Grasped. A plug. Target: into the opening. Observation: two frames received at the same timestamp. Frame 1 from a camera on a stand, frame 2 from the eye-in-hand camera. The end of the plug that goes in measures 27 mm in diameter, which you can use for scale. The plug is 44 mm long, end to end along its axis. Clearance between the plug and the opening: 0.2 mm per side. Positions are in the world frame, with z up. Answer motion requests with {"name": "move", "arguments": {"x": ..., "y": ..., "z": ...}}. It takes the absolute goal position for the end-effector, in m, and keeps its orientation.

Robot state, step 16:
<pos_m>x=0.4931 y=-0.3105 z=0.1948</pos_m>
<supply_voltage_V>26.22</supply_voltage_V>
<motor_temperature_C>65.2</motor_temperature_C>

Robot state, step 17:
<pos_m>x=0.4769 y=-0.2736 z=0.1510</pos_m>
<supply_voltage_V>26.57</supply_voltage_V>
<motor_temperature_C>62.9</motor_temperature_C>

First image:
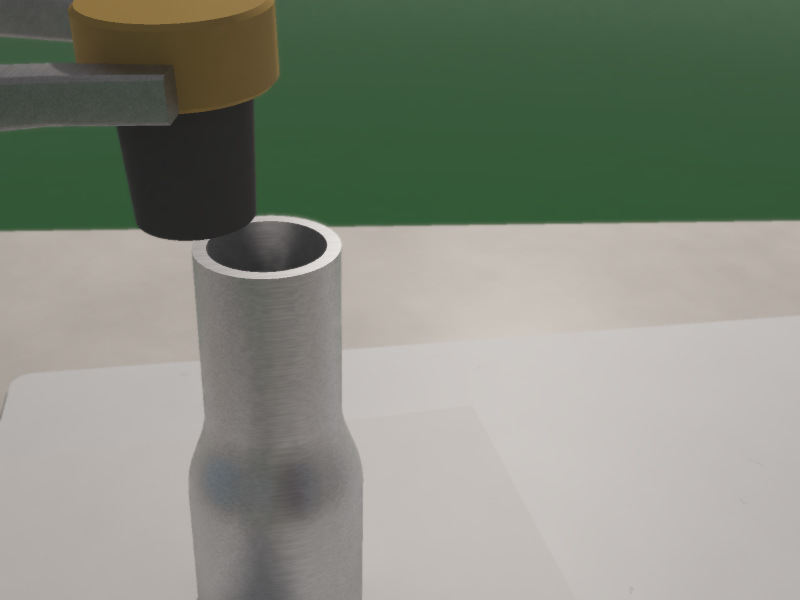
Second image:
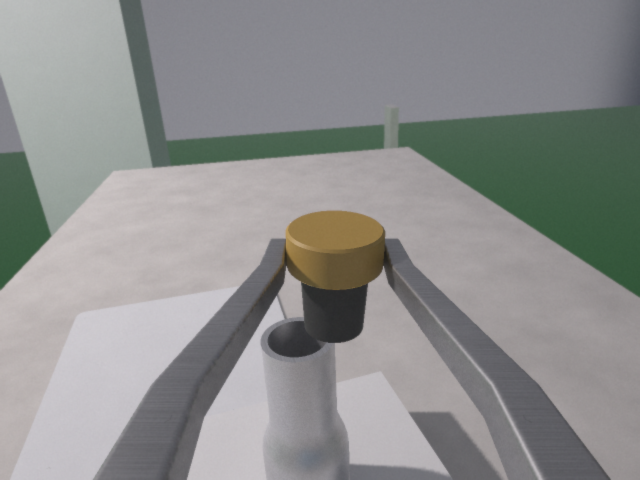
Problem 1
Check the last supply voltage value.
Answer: 26.57 V

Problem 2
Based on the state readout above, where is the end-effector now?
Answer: x=0.4769 y=-0.2736 z=0.1510

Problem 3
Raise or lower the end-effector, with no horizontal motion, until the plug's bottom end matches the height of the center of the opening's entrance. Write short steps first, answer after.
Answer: Now at x=0.4769 y=-0.2736 z=0.1510
Move by x=0.0000 y=0.0000 z=-0.0144
x: 0.4769 + 0.0000 = 0.4769
y: -0.2736 + 0.0000 = -0.2736
z: 0.1510 - 0.0144 = 0.1366
Answer: {"name": "move", "arguments": {"x": 0.4769, "y": -0.2736, "z": 0.1366}}

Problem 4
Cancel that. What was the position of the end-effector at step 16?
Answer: x=0.4931 y=-0.3105 z=0.1948
